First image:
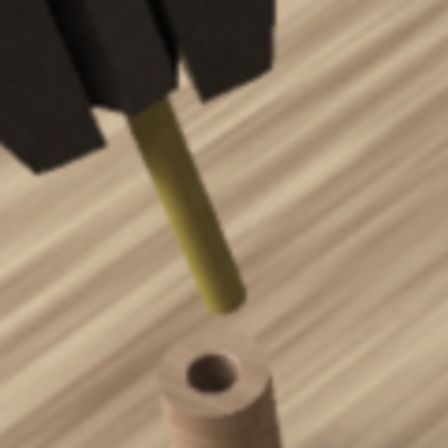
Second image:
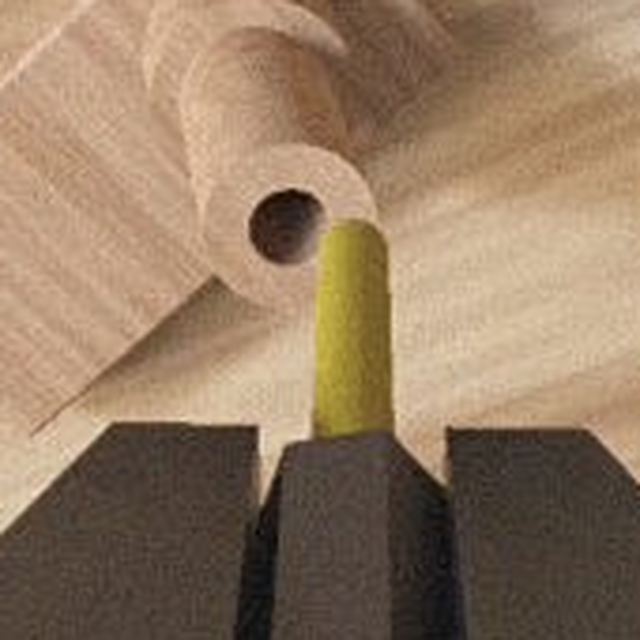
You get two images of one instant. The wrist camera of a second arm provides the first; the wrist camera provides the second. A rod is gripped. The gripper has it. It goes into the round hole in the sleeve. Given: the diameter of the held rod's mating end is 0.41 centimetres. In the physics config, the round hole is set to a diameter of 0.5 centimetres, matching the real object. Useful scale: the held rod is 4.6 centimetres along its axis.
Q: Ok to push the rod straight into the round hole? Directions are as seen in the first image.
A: Not yet. Swing the rod's rear end 9° right, pivoting on its tip. Shift the rod 2 mm left and 2 mm towards the camera. Then guide it straight in.
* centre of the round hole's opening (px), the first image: (213, 372)
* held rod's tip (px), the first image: (226, 298)
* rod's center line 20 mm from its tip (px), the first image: (163, 148)
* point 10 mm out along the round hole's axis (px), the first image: (199, 302)
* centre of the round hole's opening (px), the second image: (290, 228)
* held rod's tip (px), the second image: (354, 252)
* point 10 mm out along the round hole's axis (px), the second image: (311, 302)
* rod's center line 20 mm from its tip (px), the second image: (352, 419)
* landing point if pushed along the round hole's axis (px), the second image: (336, 199)
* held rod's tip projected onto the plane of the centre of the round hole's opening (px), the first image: (235, 350)
